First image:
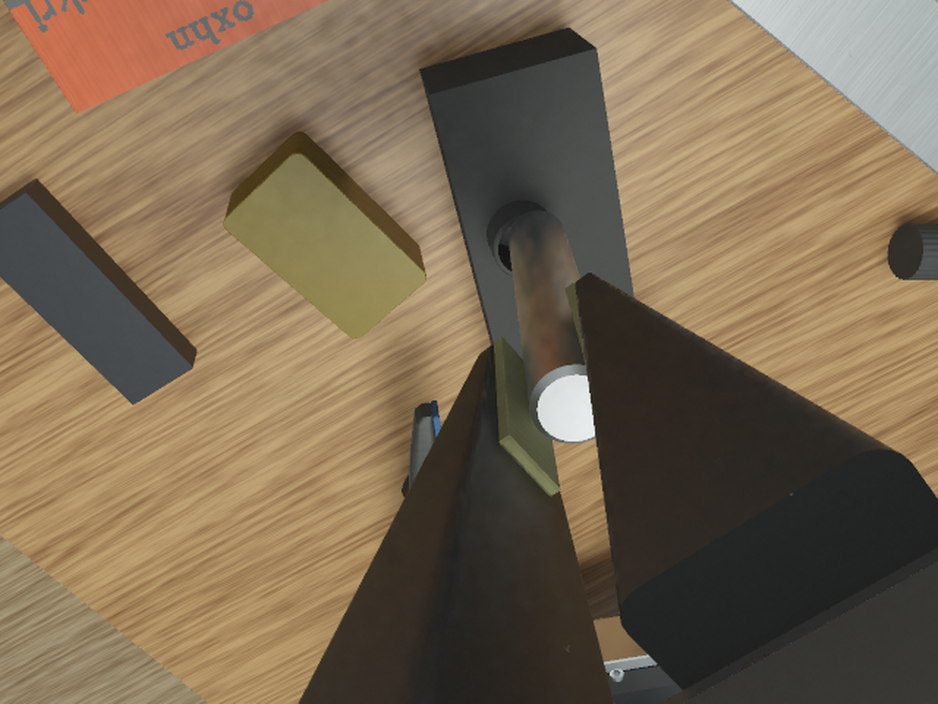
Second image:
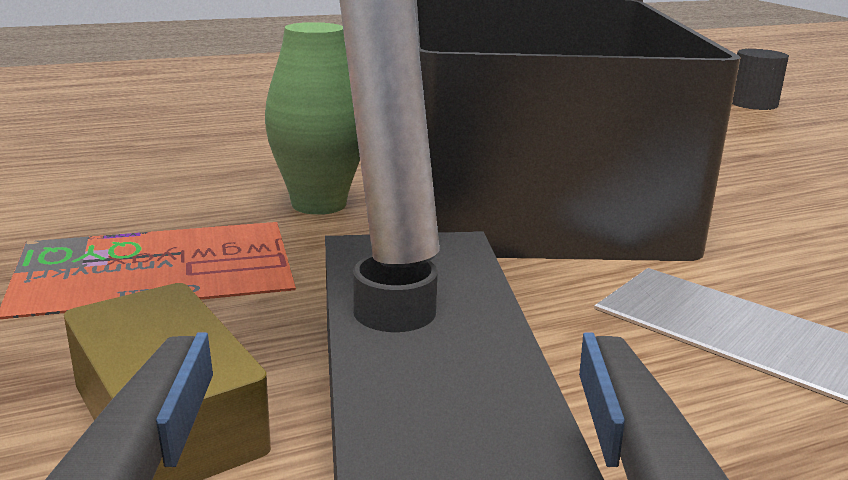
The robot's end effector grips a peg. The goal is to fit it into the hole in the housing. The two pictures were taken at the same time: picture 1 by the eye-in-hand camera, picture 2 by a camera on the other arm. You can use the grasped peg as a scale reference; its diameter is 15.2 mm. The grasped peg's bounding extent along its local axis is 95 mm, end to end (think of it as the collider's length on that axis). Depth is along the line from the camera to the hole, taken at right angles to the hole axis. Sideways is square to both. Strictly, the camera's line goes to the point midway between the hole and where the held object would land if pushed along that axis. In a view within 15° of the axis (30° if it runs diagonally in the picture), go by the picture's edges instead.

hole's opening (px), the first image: (527, 247)
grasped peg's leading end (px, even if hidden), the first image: (536, 236)
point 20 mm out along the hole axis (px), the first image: (543, 279)
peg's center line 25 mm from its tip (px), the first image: (543, 268)
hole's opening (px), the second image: (395, 268)
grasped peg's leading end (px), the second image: (406, 257)
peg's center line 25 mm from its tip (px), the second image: (394, 149)
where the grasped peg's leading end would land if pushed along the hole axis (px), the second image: (406, 262)
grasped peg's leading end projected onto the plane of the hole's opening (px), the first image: (535, 235)
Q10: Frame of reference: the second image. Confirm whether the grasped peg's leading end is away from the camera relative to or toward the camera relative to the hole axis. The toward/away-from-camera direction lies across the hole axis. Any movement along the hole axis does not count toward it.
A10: away
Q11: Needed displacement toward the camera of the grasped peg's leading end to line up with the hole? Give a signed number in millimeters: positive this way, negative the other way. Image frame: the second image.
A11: 3.2
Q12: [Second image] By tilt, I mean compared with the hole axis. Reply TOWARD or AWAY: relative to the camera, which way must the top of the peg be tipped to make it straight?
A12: TOWARD
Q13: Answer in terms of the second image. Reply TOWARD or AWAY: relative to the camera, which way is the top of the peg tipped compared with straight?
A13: AWAY
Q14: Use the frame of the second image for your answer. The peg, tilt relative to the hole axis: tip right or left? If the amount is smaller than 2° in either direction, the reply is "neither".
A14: right
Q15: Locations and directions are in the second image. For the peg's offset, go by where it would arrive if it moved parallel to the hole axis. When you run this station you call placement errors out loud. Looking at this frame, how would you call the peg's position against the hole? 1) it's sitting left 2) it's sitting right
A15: 2
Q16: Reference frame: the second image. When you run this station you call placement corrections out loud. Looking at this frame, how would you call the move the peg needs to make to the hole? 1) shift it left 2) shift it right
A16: 1
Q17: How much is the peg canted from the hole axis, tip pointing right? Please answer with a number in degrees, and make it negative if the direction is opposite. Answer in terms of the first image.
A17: 5
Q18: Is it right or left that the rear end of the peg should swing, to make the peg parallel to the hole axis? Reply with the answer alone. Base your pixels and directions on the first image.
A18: right
